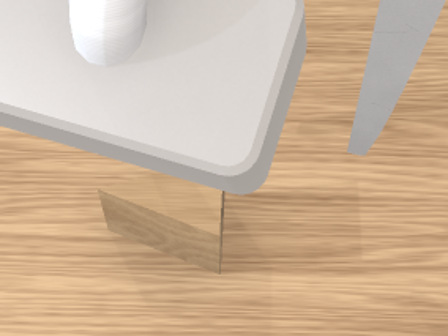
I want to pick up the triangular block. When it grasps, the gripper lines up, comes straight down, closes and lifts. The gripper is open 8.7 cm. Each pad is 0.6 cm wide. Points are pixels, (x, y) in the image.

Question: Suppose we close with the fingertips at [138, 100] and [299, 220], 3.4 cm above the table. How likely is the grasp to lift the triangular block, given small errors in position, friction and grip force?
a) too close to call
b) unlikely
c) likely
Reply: b
